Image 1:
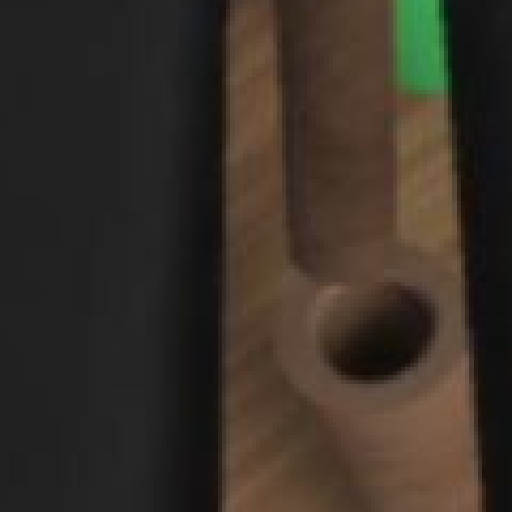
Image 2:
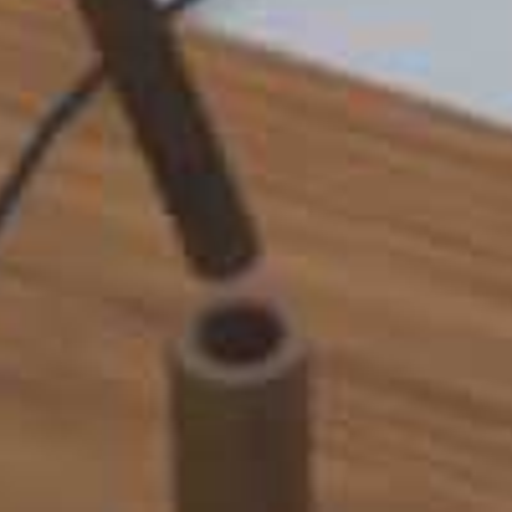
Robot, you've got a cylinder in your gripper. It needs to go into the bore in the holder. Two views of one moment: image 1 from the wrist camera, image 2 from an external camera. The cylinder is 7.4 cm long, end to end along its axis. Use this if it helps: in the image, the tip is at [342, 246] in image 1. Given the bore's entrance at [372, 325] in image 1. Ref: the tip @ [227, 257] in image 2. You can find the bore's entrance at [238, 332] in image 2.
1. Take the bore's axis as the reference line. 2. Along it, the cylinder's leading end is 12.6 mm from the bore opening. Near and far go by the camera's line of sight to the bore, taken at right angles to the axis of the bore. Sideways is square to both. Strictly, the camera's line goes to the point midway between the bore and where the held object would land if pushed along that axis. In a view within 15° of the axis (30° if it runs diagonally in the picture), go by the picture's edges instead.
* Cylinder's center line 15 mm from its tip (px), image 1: [337, 114]
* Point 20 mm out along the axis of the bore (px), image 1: [324, 215]
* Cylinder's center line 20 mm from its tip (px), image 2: [172, 128]
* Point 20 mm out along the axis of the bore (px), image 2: [234, 207]
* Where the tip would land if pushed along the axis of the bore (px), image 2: [230, 335]
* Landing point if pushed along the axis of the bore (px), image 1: [371, 314]
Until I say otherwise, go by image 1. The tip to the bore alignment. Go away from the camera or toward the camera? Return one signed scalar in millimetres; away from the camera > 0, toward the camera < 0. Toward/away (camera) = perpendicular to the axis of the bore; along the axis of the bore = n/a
-1.0
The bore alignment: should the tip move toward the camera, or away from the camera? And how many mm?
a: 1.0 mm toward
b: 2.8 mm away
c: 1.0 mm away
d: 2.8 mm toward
a
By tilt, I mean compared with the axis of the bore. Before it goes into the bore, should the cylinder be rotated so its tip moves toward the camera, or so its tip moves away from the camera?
It should be rotated so its tip moves away from the camera.
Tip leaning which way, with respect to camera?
Toward the camera.
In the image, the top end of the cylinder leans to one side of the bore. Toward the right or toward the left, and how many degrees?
Toward the right, 14°
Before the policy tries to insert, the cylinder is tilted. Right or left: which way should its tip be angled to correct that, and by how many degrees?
Right, 14 degrees
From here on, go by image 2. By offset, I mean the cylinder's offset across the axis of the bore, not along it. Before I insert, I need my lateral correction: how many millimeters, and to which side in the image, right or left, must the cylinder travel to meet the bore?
1.0 mm, right
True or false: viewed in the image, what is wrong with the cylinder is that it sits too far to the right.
False
